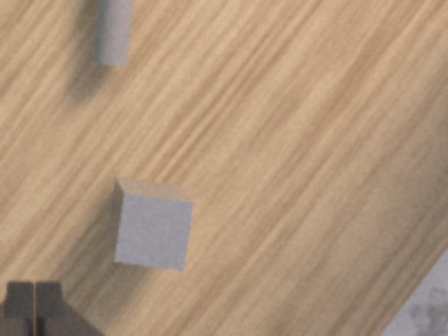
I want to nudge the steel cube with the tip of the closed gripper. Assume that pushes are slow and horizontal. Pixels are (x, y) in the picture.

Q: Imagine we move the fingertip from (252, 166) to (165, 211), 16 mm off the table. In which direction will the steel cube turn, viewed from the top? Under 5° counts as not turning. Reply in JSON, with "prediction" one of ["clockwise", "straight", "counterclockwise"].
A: {"prediction": "counterclockwise"}
